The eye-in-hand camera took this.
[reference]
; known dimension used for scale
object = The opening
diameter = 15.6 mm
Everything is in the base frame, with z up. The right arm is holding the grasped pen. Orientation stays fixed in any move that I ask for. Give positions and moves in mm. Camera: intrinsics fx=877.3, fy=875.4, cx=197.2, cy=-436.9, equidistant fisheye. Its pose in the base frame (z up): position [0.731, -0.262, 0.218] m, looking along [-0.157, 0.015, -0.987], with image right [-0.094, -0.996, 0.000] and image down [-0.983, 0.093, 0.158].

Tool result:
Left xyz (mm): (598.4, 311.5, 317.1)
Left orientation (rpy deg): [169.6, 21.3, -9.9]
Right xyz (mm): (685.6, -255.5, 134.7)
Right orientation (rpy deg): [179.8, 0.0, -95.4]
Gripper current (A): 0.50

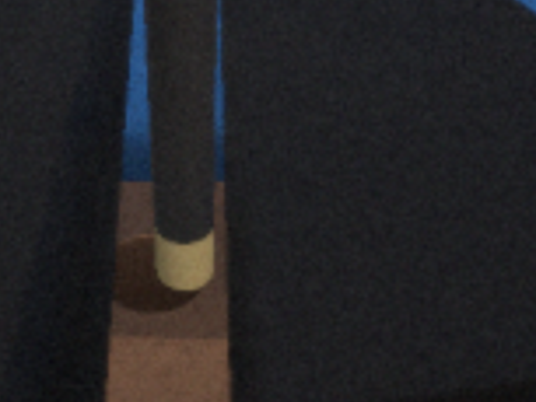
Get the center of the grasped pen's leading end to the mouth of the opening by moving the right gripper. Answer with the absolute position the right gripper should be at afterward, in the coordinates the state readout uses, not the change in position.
(682.5, -250.1, 132.4)

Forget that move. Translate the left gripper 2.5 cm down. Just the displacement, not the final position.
(0.0, 0.0, -25.0)
